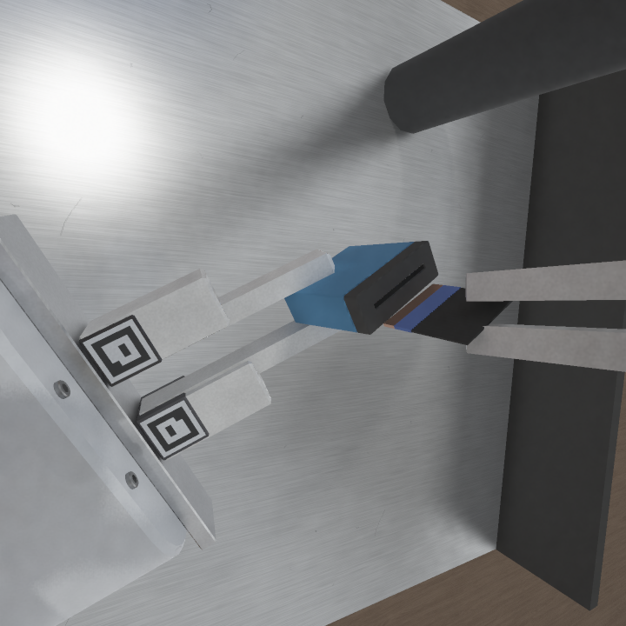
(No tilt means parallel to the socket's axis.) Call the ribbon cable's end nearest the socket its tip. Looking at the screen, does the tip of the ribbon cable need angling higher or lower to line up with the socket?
Lower
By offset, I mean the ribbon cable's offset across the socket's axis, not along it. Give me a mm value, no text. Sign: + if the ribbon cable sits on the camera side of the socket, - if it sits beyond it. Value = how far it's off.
-3
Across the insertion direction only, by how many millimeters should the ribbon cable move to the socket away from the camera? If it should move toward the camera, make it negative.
-3 mm
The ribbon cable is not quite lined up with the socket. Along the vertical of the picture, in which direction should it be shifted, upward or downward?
Upward
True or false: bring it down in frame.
False
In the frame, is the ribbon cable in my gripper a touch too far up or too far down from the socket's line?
down
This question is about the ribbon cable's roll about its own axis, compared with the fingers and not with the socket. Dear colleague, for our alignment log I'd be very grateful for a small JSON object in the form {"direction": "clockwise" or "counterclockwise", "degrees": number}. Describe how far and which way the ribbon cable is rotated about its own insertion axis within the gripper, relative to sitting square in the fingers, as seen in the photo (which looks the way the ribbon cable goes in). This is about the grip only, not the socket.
{"direction": "counterclockwise", "degrees": 29.2}
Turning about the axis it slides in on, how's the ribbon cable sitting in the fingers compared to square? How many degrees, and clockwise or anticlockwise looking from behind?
29.2 degrees anticlockwise
